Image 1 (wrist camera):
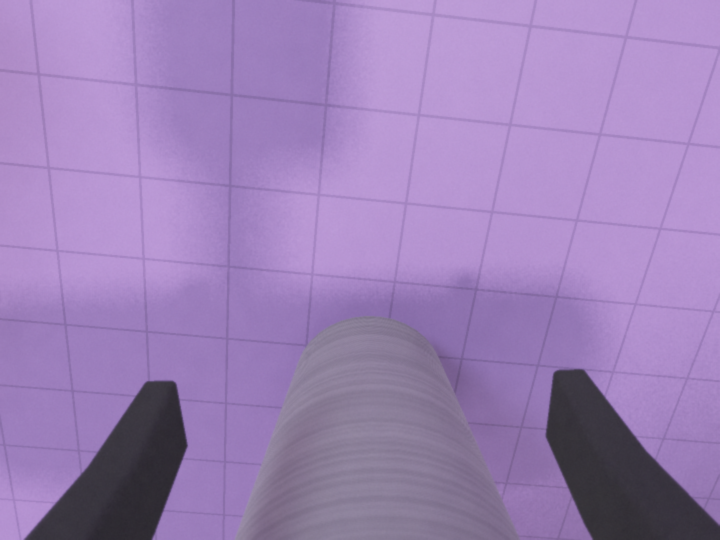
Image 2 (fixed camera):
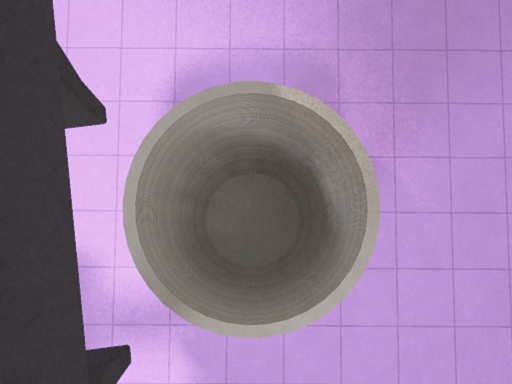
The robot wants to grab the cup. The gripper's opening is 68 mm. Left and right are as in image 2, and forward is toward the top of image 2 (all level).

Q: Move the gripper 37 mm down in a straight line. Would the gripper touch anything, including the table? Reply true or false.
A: false
